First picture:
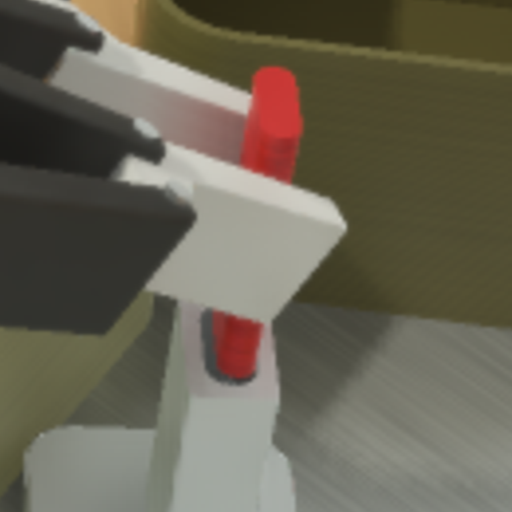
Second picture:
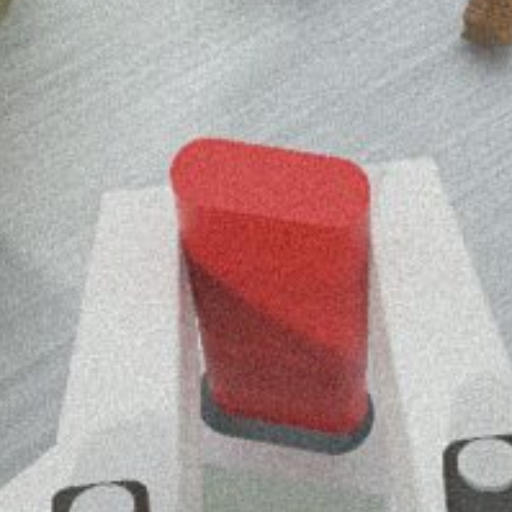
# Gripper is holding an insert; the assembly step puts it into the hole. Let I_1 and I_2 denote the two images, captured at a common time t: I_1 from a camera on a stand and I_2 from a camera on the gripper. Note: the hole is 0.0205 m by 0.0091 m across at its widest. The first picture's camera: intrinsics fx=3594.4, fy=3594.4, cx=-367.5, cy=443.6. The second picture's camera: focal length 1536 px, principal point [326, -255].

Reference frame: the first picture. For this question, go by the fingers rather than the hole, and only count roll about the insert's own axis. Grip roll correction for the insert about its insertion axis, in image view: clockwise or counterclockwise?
counterclockwise
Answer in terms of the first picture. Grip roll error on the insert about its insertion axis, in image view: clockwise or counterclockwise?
clockwise
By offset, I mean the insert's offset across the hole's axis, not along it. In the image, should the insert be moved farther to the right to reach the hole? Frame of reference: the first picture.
No
